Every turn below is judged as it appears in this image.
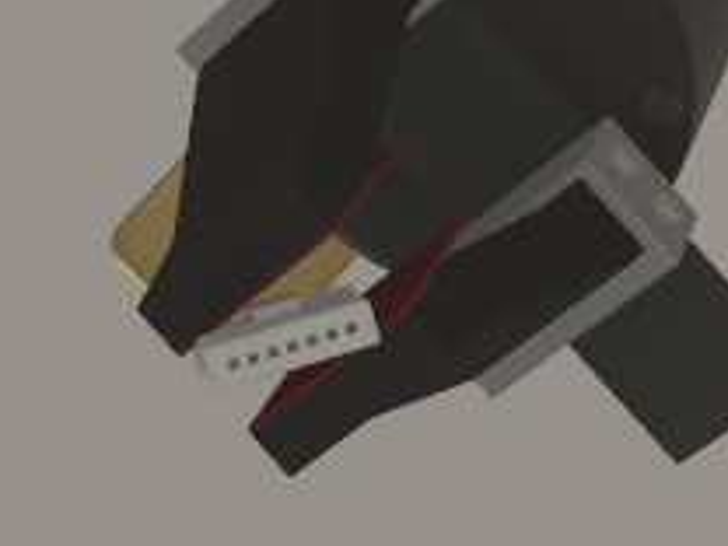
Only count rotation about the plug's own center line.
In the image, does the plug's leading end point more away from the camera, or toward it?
Toward

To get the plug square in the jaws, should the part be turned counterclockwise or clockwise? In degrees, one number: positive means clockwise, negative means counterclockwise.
-25
